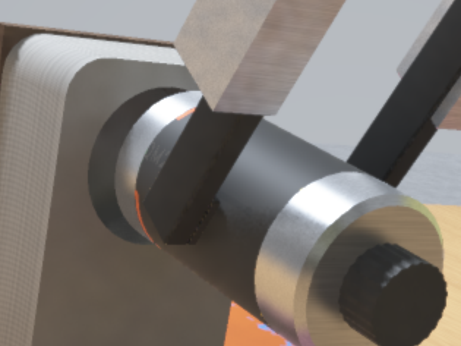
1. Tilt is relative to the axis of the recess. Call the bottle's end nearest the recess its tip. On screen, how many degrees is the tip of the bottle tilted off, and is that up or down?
5°, up

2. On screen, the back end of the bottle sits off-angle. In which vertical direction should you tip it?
Up

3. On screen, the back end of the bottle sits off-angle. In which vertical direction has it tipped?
Down

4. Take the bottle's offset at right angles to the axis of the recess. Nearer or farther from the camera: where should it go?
farther

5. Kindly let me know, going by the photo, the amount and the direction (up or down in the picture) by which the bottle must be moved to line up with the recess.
Down, 3 mm

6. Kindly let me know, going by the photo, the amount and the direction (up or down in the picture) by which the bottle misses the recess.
Up, 3 mm

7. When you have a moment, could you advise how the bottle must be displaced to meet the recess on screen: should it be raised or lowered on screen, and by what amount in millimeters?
Lowered, 3 mm
